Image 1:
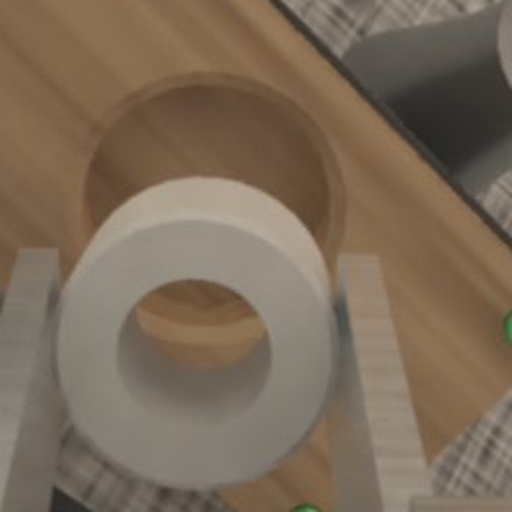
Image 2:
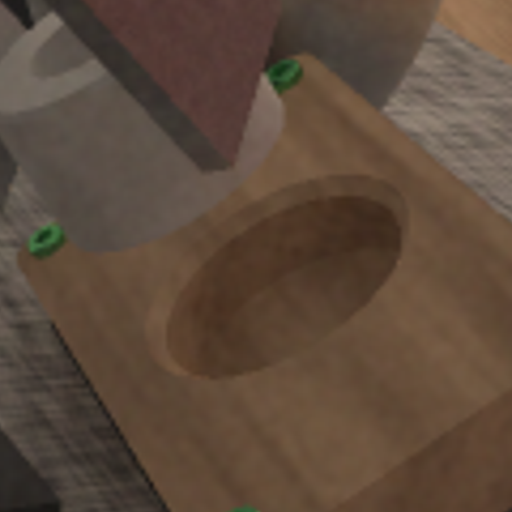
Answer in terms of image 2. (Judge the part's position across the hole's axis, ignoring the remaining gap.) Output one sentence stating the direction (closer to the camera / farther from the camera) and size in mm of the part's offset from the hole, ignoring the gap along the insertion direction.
The part is 4 mm closer to the camera.
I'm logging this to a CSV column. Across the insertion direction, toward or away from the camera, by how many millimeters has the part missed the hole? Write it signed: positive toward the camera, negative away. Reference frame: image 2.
4
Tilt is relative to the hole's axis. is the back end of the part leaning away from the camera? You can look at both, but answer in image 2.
yes
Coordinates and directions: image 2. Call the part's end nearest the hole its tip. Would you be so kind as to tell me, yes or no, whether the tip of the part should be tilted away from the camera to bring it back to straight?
Yes
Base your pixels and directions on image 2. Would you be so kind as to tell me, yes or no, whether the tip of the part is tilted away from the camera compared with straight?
No
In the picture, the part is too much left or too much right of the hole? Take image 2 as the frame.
Too much left
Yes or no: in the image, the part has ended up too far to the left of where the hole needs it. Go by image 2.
Yes
